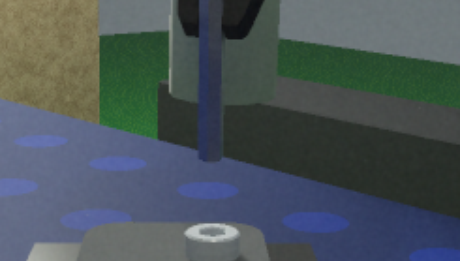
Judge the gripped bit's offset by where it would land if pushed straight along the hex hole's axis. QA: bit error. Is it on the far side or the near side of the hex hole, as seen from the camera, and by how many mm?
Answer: Far side, 5.9 mm
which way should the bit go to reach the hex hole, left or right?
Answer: right
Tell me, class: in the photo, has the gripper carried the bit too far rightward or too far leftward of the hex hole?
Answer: It has carried it too far leftward.
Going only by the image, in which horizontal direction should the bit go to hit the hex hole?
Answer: Rightward
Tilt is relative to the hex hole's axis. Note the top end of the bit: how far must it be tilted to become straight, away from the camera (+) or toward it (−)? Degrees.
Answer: 7°
